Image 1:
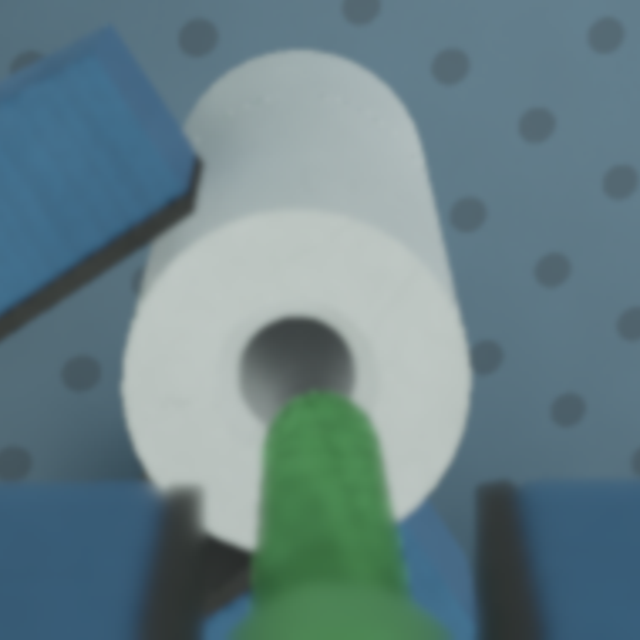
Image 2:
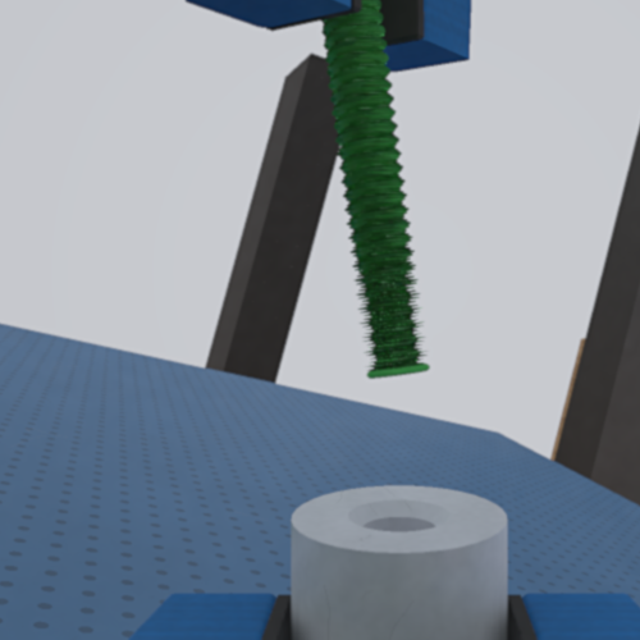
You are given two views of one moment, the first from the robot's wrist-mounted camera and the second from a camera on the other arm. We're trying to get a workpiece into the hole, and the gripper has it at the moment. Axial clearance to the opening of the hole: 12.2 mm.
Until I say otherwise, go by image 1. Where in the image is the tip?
(321, 452)

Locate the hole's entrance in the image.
(296, 382)

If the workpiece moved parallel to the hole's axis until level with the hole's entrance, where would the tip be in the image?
(319, 365)

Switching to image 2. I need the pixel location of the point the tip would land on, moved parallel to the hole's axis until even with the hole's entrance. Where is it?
(398, 509)

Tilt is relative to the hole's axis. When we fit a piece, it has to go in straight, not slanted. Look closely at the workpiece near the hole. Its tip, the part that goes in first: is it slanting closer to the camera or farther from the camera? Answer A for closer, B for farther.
A

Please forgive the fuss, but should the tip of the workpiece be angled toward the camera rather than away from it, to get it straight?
No

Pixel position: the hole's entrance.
(399, 514)

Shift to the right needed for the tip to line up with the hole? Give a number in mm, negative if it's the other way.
0.1

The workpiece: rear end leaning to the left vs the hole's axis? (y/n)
yes

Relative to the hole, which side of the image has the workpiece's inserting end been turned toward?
Right

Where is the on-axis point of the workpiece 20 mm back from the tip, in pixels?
(370, 159)

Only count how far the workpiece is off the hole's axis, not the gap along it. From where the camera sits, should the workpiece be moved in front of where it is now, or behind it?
in front

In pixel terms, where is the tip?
(398, 374)

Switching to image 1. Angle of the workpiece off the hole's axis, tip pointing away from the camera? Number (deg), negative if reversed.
9

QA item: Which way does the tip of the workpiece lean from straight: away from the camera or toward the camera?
The tip leans 9° away from the camera.
